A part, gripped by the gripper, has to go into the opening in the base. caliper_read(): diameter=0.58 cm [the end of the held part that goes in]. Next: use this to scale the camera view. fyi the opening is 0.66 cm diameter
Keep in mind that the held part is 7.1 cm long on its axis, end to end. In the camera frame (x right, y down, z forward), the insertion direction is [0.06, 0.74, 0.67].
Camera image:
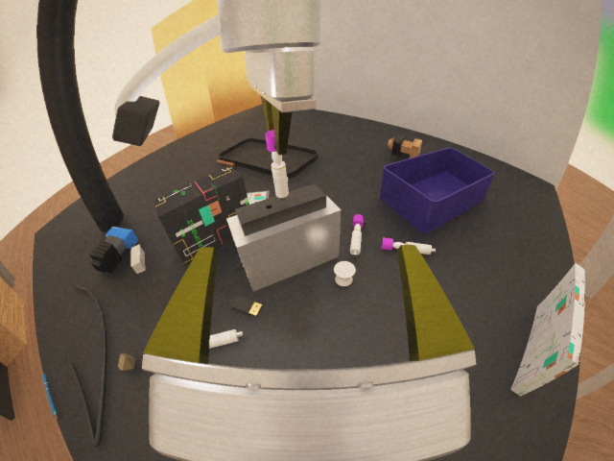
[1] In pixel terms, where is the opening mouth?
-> (269, 207)

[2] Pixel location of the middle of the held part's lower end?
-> (283, 198)

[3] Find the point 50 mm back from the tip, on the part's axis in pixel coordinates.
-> (276, 154)

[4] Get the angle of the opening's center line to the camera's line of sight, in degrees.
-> 54.0°

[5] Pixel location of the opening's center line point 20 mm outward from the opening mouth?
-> (266, 189)

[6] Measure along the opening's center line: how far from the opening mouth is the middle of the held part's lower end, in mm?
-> 5 mm

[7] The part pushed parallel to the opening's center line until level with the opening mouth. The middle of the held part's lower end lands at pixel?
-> (283, 203)

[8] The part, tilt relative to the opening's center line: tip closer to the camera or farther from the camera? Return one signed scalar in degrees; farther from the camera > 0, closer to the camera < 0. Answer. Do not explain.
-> 6.0

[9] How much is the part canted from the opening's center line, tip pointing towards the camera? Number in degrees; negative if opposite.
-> -6.0

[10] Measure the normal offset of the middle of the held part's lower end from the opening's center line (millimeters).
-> 15 mm
